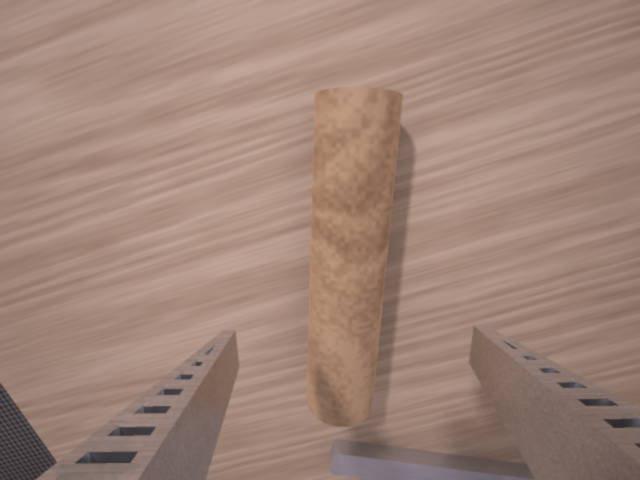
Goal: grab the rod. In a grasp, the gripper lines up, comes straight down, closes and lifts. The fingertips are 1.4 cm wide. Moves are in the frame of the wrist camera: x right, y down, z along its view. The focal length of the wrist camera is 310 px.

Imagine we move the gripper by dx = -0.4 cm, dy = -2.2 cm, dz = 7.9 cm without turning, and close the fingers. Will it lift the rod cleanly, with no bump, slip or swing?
Yes.

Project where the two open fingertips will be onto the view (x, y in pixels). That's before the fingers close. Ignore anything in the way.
[265, 265] and [398, 262]

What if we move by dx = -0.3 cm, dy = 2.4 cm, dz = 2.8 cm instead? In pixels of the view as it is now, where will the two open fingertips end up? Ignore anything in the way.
[246, 382] and [431, 379]

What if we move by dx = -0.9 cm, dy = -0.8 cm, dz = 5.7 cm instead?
[250, 294] and [400, 291]

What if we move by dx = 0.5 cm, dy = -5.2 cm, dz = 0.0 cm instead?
[251, 192] and [484, 187]

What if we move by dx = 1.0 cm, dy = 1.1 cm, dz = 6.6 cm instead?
[287, 325] and [430, 322]

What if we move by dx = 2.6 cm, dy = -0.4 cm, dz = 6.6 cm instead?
[317, 299] and [460, 296]

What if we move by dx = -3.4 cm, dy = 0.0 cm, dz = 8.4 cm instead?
[217, 300] and [347, 297]

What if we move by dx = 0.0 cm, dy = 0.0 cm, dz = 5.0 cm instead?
[264, 313] and [421, 310]

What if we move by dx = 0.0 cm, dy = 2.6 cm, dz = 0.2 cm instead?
[238, 422] and [468, 418]
